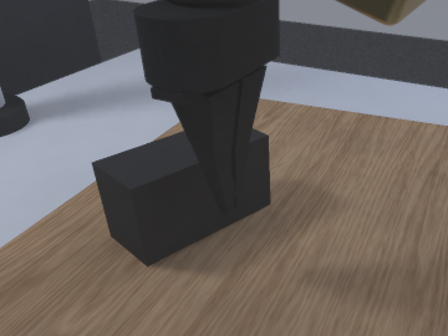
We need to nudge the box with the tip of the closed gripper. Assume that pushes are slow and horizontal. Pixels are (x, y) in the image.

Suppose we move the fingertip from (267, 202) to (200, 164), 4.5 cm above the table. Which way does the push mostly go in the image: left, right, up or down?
left

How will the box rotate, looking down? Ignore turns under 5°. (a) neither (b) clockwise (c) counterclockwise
c
